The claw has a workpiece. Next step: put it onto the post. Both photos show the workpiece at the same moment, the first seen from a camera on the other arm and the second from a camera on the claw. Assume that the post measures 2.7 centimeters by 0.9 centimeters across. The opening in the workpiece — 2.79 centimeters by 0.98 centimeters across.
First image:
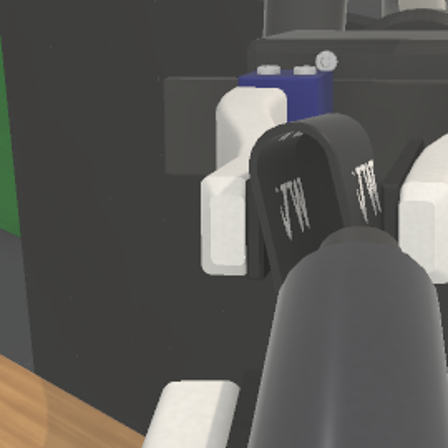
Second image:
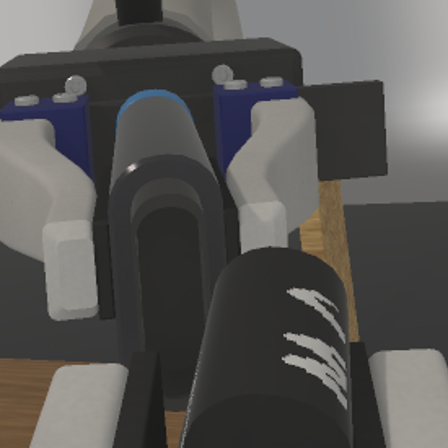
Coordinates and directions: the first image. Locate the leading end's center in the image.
(309, 238)
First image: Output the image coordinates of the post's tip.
(361, 345)
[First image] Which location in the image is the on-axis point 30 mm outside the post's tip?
(365, 218)
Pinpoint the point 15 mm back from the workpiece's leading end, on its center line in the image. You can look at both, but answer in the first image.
(339, 218)
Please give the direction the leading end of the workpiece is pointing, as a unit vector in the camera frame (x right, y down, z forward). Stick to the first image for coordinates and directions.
[-0.22, -0.01, -0.98]
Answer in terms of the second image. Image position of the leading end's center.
(259, 379)
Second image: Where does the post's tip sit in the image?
(174, 303)
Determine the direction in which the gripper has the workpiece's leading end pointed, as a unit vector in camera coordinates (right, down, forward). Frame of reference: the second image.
[0.07, -0.35, 0.93]
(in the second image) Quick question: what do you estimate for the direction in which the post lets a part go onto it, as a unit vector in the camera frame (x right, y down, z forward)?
[-0.14, -0.08, 0.99]
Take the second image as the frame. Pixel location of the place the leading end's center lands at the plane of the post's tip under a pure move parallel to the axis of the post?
(232, 294)
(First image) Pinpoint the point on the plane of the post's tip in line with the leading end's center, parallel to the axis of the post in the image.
(292, 342)
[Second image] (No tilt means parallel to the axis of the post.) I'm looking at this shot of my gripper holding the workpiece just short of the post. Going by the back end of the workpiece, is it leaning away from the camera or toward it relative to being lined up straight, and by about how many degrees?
Away from the camera, 14°
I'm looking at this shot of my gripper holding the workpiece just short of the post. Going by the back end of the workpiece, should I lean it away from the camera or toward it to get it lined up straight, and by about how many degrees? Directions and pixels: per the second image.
Toward the camera, 14°
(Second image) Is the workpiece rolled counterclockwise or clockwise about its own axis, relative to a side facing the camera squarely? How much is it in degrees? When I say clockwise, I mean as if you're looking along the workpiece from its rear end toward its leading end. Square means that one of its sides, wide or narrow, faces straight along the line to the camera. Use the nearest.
Clockwise, 7 degrees
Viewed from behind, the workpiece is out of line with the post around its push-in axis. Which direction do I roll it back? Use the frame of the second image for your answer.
Counterclockwise
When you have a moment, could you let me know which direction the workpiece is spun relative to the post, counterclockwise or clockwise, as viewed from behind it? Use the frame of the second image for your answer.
Clockwise
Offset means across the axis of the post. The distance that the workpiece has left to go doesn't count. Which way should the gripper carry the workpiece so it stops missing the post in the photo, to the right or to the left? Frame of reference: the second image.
It should carry it to the left.
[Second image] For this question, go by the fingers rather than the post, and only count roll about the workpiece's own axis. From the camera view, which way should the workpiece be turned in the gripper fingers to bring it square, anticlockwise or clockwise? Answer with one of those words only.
anticlockwise
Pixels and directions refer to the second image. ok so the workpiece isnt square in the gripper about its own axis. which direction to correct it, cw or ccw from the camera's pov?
ccw
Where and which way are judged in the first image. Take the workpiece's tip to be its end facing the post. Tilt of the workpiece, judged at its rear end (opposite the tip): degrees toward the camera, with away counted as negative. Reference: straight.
-14°
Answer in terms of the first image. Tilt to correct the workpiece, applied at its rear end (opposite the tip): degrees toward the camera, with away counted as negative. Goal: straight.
14°
